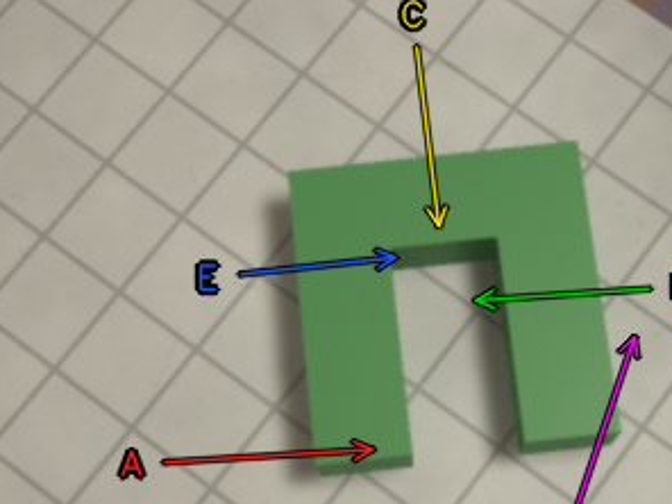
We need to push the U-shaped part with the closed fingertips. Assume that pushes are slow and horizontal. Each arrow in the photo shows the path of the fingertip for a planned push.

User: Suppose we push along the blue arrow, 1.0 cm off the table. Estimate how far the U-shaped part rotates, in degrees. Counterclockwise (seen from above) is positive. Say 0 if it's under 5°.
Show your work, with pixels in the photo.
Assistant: The push goes from [240, 274] to [395, 257].
In the photo, it goes mostly right.
The center of mass is at [447, 293].
The push's line passes above the center of mass.
Pushing right, above the center of mass, turns it clockwise.
Answer: -17
